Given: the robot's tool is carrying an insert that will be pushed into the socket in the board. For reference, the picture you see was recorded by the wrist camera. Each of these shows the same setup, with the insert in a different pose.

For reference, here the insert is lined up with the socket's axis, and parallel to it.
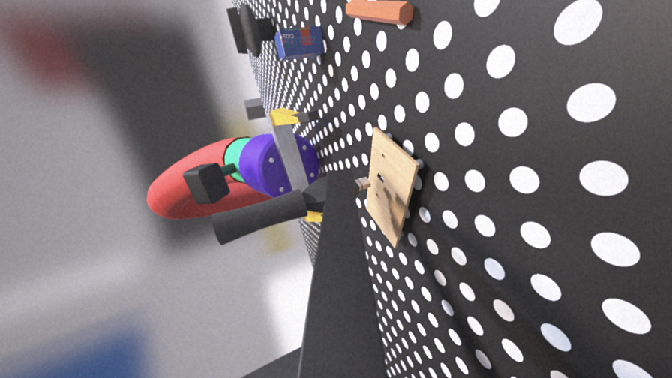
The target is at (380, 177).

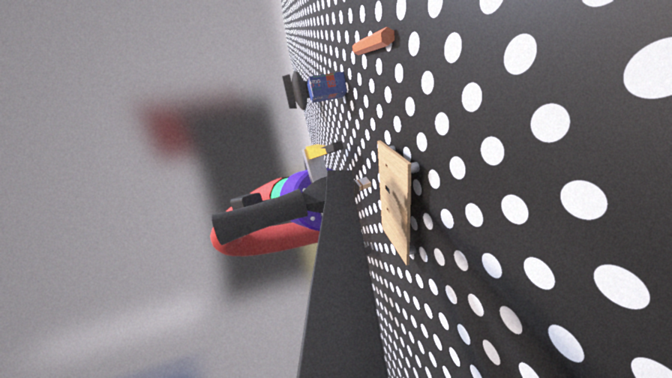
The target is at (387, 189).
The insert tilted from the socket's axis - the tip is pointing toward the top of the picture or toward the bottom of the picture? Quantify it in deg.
4.4° up
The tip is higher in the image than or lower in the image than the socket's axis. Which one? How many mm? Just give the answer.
7 mm higher
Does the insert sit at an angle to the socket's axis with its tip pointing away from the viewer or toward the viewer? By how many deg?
8.8° away

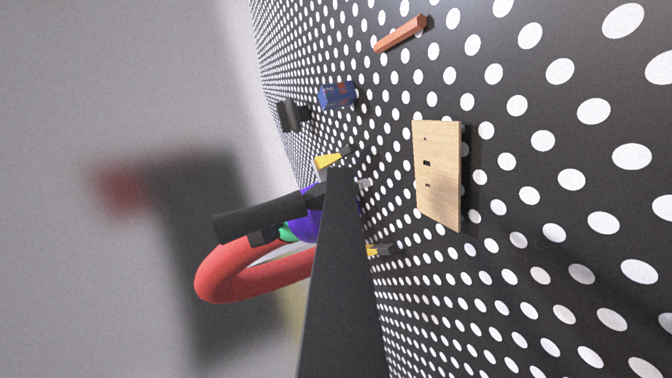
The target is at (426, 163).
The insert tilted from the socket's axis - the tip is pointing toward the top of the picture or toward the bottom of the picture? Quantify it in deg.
0.1° up
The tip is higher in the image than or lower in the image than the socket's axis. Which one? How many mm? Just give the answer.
0 mm
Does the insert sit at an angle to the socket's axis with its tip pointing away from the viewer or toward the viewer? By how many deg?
0.2° toward

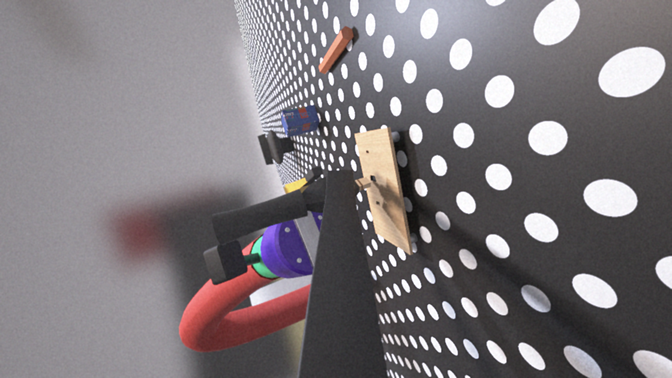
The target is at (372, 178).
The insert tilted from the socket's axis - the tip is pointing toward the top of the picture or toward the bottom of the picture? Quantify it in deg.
0.0°
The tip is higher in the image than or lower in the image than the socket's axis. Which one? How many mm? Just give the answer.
1 mm lower
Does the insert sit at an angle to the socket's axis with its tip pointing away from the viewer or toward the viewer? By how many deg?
0.0°

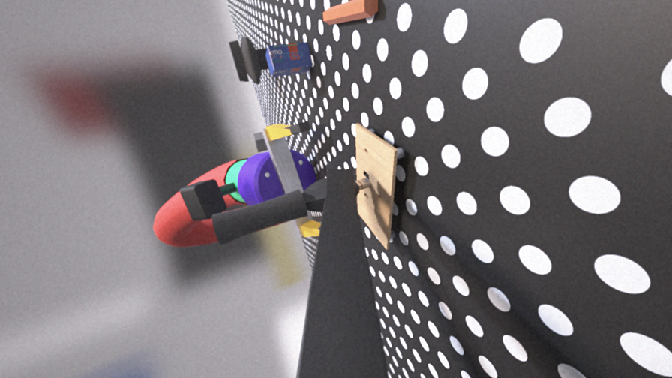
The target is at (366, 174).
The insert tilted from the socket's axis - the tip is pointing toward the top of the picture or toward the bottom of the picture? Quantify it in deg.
0.0°
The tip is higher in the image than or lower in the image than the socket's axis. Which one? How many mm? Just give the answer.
4 mm lower
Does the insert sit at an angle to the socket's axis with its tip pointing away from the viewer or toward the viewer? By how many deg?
0.0°

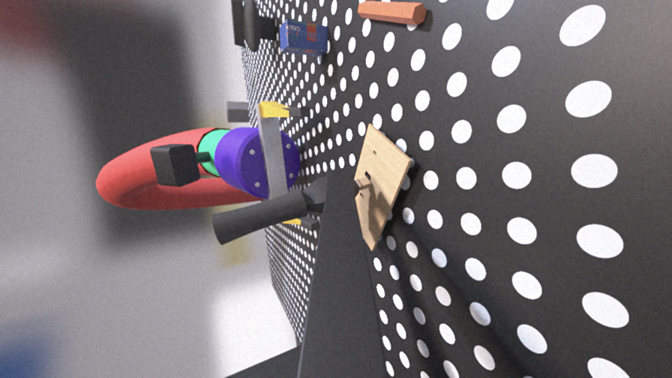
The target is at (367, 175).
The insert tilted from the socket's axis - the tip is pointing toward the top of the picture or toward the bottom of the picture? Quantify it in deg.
9.3° up
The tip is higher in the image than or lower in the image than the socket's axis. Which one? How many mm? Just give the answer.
3 mm lower
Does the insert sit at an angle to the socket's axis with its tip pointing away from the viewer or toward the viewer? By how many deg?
7.1° toward

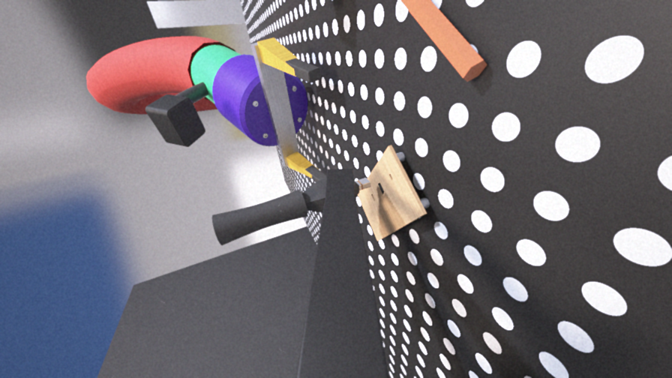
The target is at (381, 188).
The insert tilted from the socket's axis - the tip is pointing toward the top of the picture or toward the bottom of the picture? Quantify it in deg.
0.7° up
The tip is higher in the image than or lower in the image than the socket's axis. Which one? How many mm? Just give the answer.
6 mm higher
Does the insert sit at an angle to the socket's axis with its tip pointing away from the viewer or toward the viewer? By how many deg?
0.1° away

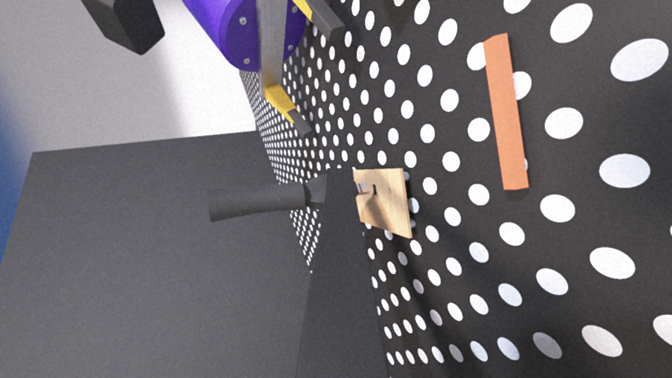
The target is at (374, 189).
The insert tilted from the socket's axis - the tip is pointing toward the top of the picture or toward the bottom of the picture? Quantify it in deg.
6.6° down
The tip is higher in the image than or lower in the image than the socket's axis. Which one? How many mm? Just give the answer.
2 mm higher
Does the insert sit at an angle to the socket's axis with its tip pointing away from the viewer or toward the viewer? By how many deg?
2.3° toward
